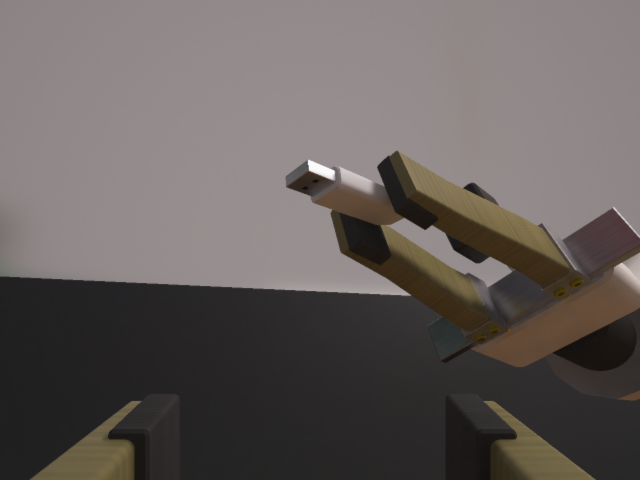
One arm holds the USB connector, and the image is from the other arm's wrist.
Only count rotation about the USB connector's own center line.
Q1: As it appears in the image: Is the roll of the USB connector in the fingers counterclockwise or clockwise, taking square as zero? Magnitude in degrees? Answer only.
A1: 16° clockwise
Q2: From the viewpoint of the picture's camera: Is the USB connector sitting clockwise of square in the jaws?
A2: yes
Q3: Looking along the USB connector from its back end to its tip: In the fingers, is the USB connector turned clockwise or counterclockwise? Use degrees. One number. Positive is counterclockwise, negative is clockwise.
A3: 16
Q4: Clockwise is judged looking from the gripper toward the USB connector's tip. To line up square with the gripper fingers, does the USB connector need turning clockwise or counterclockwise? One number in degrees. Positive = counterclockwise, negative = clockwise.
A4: -16
